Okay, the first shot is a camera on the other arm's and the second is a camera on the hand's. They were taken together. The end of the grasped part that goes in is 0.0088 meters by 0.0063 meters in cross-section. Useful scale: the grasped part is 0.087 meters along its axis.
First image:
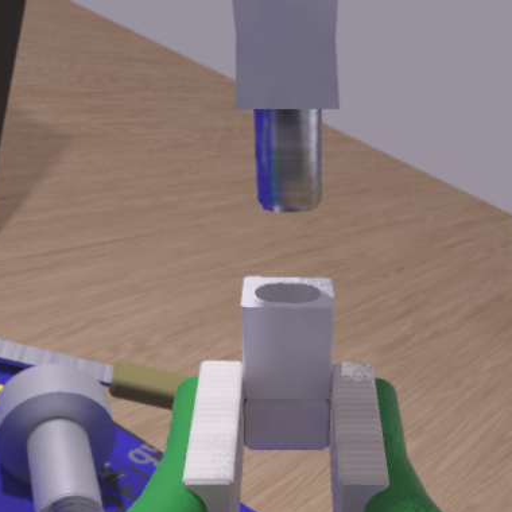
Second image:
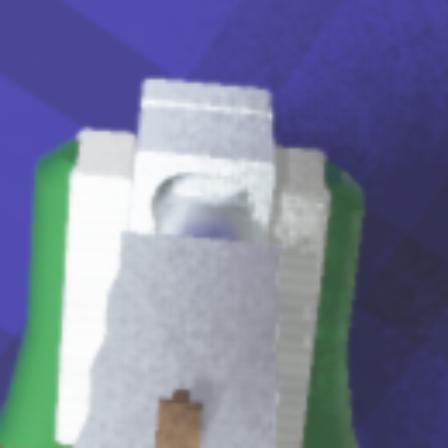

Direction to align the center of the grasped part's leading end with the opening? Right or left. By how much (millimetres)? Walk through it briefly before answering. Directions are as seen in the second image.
Leading end at x=203, y=235, opening at x=201, y=210
Gap along the axis ≈ 11.8 mm
Pushed straight in, it lands at x=204, y=190
Its miss has a component of 2.7 px right
Scale that way ≈ 11.03 px/mm
Offset = 2.7 / 11.03 = 0.2 mm
Answer: 0.2 mm left
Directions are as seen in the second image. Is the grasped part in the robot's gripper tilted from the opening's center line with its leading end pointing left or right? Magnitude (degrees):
1° right
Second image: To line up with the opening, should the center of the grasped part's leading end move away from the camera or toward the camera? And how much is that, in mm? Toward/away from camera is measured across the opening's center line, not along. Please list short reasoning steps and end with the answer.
The second image: leading end at x=203, y=235, opening at x=201, y=210
The first image: leading end at x=289, y=206, opening at x=288, y=292
Let g be the gap along the axis, d the offset away from the second image's camera, and s the offset to the right in the second image
s ≈ 0.2 mm
In the second image it looks 2.1 mm out along the axis: 0.33 g + 0.94 d = 2.1
In the first image it looks 11.5 mm out along the axis: 0.91 g - 0.41 d + 0.02 s = 11.5
Solving: g = 11.8 mm, d = -1.9 mm
Answer: 1.9 mm away
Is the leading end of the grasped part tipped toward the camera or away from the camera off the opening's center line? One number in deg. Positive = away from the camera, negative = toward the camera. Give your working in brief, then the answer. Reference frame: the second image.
If it were straight, the grasped part would be seen about 20° from end-on
It's seen about 16° from end-on
Its back end leans 20 - 16 = 4° toward the camera, so its leading end points away from the camera
Answer: 4
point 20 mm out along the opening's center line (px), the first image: x=289, y=149
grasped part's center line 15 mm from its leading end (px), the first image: x=287, y=90
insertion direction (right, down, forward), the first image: [-0.04, 0.86, 0.52]
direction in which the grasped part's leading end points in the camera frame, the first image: [-0.01, 0.89, 0.46]
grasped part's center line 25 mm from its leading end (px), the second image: x=192, y=326
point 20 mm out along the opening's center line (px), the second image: x=199, y=290
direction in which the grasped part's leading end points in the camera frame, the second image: [0.01, -0.44, 0.90]
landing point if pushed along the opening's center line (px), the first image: x=289, y=286
